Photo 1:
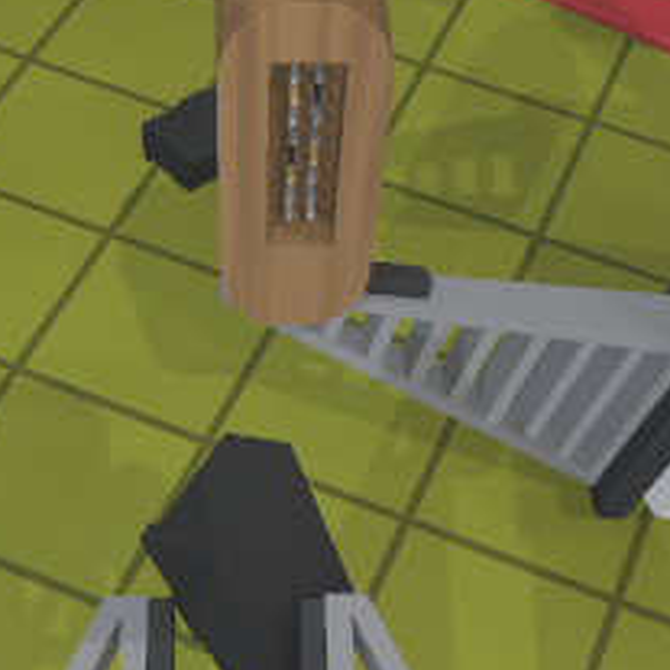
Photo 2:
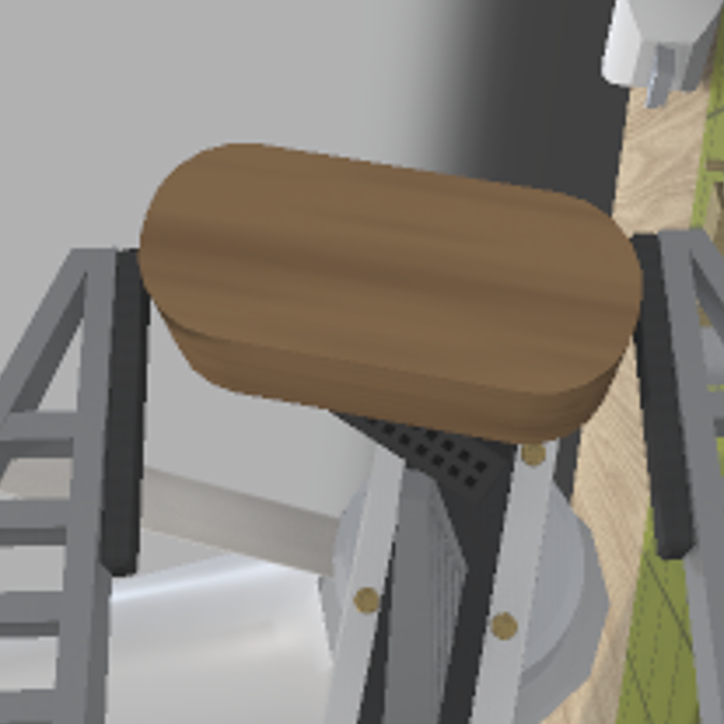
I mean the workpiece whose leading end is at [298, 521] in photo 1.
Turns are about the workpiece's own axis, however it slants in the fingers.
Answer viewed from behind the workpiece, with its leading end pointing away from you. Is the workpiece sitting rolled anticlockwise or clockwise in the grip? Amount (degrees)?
anticlockwise, 24°
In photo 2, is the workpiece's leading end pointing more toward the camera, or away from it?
toward
